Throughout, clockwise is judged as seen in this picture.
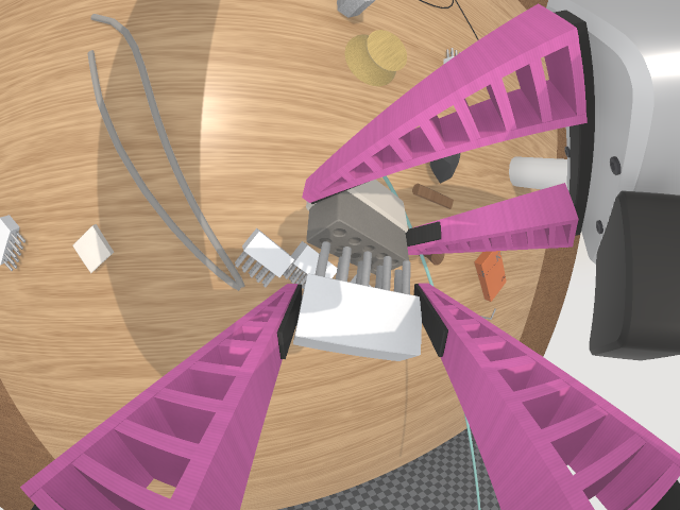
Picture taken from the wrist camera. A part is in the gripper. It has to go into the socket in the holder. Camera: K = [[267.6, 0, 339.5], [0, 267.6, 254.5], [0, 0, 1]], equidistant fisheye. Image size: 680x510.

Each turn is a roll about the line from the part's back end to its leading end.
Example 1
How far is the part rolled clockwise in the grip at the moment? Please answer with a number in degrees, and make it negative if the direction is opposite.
+13
